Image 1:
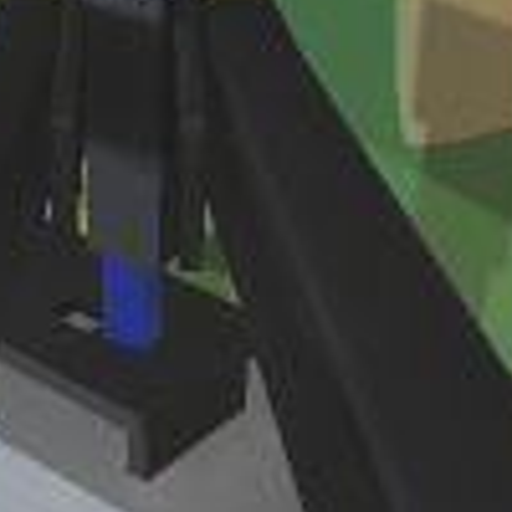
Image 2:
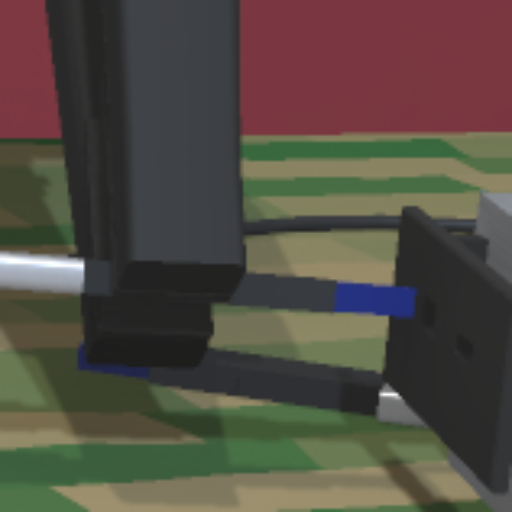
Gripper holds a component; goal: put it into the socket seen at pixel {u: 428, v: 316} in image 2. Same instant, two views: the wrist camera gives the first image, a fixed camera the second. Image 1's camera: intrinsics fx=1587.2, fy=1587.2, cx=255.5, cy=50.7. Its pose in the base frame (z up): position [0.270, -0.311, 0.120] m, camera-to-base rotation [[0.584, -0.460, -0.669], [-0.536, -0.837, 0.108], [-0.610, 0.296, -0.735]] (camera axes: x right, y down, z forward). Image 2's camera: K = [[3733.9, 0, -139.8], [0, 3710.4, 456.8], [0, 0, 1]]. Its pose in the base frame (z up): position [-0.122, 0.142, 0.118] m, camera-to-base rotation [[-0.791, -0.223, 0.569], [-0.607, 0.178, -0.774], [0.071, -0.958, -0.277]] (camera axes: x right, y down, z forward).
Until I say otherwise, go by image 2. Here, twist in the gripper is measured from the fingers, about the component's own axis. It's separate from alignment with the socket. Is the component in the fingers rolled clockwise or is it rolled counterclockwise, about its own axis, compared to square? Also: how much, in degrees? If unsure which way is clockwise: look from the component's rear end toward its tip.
Hard to tell from this view: probably between 33.0° clockwise and 5.0° clockwise. I'd look again from closer, or from another side.
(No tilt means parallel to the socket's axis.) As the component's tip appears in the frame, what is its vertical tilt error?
Tip tilted down
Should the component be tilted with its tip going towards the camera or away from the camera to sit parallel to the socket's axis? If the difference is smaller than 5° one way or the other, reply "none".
none
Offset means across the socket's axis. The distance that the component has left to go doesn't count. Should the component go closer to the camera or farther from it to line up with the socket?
Closer
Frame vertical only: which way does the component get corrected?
Toward the bottom
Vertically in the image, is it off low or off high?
High
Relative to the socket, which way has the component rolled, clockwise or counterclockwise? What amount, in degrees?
Unclear from this view: somewhere between 0.0° and 28.0° counterclockwise. A closer look or another angle would help.
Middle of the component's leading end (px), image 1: [132, 334]
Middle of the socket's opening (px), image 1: [81, 313]
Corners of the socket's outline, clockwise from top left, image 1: [49, 311], [76, 295], [114, 314], [87, 331]
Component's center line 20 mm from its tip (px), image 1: [132, 190]
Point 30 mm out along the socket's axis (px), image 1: [81, 91]
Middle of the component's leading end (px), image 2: [409, 302]
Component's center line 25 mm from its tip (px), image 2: [234, 288]
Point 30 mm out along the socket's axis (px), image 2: [214, 307]
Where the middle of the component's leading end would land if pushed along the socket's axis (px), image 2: [413, 302]
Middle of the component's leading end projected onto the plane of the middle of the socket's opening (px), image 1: [132, 338]
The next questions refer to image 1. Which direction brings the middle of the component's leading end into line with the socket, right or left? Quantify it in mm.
6 mm left
